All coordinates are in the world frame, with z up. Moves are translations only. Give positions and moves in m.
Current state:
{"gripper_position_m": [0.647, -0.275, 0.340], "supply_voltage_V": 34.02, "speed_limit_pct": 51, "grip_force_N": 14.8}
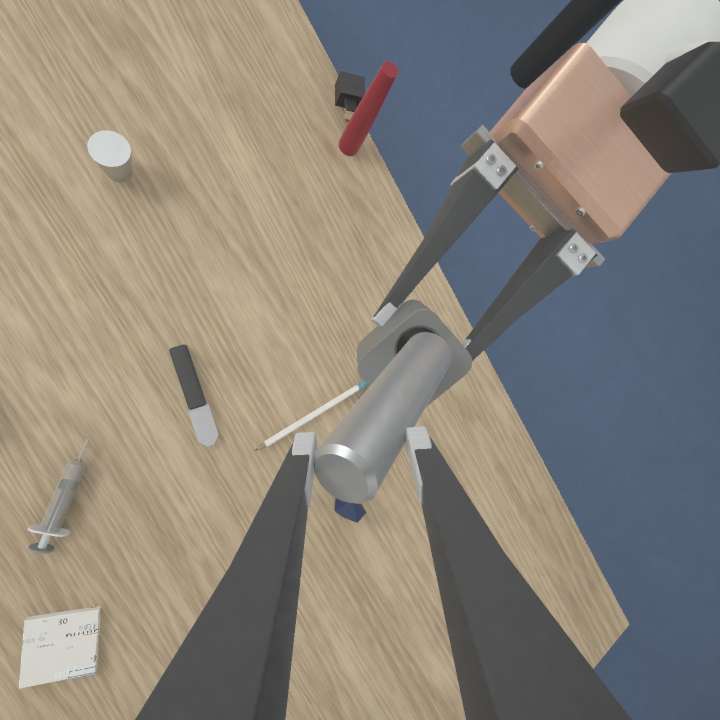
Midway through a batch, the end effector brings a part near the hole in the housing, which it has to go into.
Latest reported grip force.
14.8 N
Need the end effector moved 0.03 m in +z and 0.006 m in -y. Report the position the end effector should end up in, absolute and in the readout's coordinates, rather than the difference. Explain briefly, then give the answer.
Now at [0.647, -0.275, 0.340]
Move by [0.000, -0.006, 0.030]
x: 0.647 + 0.000 = 0.647
y: -0.275 - 0.006 = -0.281
z: 0.340 + 0.030 = 0.370
=> [0.647, -0.281, 0.370]
